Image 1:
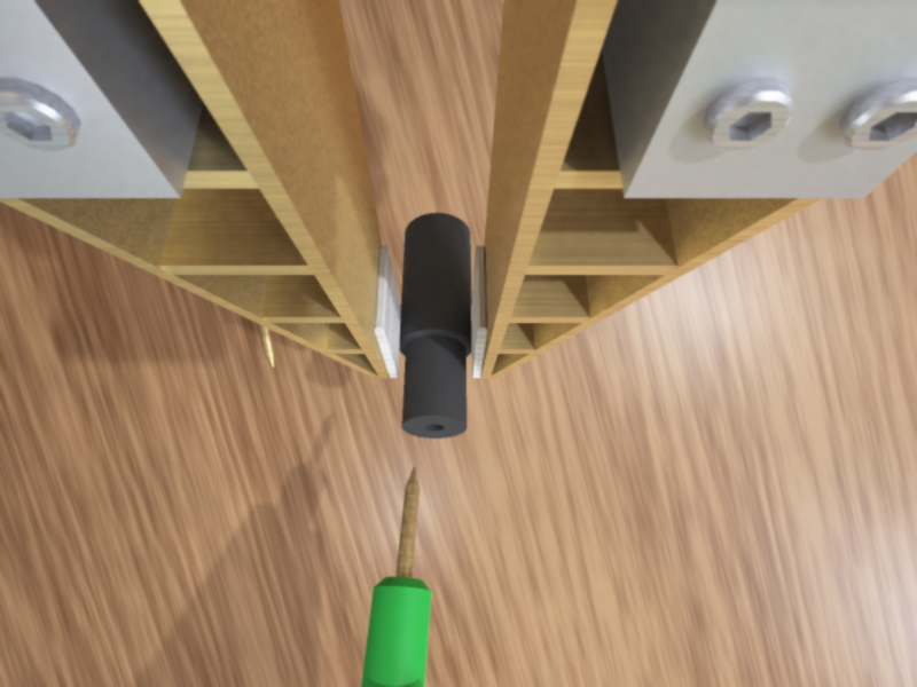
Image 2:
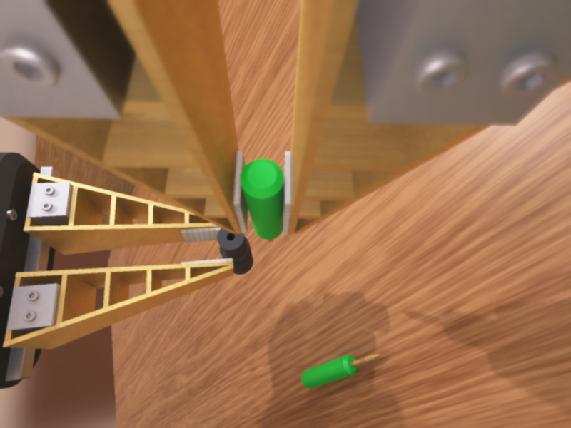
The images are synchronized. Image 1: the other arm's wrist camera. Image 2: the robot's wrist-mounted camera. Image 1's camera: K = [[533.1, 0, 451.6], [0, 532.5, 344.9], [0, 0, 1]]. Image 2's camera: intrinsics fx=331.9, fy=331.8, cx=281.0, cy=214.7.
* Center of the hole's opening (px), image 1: (434,427)
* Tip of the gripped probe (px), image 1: (414,467)
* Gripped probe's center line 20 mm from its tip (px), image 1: (405,559)
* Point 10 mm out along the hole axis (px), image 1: (433,477)
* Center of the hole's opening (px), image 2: (230,236)
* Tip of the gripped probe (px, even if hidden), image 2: (270,240)
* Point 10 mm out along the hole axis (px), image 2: (228,229)
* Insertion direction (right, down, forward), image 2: [-0.02, 0.37, 0.93]
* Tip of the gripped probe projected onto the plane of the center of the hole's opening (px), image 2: (270,242)
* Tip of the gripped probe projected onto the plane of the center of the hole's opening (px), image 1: (414,456)

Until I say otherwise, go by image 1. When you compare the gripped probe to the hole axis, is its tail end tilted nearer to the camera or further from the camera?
Nearer

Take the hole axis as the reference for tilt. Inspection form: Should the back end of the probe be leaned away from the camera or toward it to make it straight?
The back end should be leaned 2° away from the camera.

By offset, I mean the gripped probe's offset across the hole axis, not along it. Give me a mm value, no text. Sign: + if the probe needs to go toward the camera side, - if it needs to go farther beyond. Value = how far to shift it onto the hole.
19.2

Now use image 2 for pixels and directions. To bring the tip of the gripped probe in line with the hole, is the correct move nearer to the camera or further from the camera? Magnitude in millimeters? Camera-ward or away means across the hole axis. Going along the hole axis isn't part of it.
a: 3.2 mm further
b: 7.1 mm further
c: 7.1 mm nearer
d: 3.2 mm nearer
b

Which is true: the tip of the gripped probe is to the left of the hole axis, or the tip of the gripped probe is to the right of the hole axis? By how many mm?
Right, 18.2 mm

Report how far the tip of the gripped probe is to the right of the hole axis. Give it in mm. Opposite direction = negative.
18.2
